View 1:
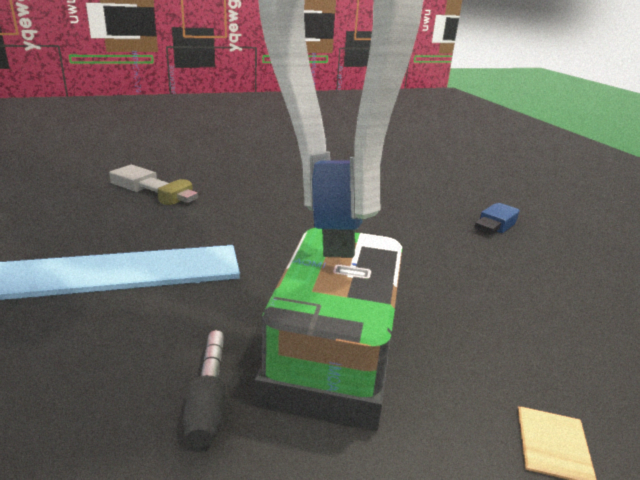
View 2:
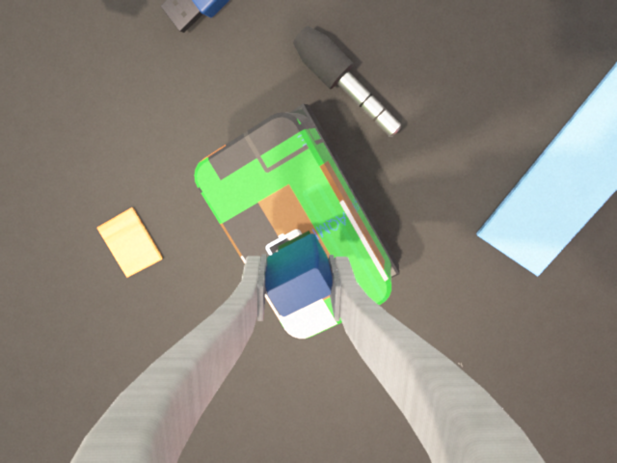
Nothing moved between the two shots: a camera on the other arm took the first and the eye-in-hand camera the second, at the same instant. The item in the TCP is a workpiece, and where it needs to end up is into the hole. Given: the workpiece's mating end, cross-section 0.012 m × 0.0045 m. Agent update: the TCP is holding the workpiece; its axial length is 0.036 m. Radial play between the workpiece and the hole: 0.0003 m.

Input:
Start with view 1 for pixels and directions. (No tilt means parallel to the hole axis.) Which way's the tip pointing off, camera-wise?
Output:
Toward the camera.

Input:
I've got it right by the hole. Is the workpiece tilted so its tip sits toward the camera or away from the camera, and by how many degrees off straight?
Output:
Tip toward the camera, 12°

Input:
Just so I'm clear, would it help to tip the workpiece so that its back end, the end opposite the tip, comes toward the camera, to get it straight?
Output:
Yes

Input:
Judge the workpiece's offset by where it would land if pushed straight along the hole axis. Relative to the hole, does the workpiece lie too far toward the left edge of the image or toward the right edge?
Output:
It lies too far toward the left edge.

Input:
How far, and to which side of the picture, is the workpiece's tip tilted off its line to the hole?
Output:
7° to the right

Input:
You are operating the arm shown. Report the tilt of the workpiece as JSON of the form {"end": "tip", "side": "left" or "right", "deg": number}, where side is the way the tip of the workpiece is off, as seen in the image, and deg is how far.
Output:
{"end": "tip", "side": "right", "deg": 7}

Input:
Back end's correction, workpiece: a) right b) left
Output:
a

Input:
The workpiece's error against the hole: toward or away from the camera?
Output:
Away

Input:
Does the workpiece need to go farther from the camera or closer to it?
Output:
Closer to the camera, by 0.8 mm.

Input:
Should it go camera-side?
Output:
Yes.
